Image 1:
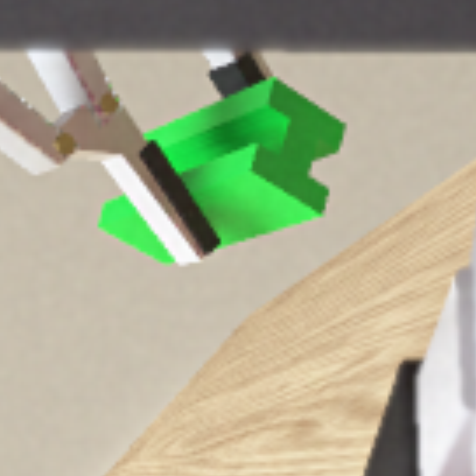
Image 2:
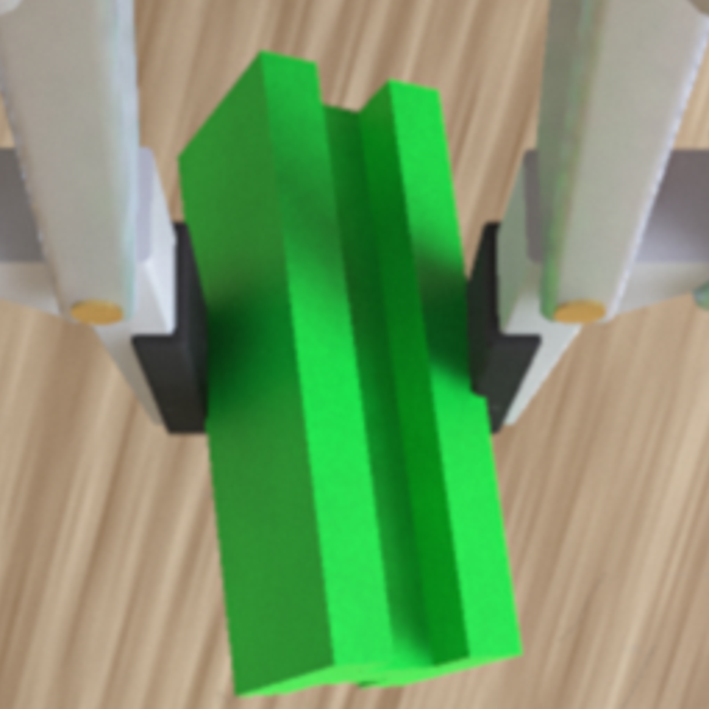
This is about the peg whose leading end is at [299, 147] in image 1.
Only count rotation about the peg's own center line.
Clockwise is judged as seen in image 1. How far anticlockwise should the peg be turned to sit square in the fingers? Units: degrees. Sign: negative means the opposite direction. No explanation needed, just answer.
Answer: -29
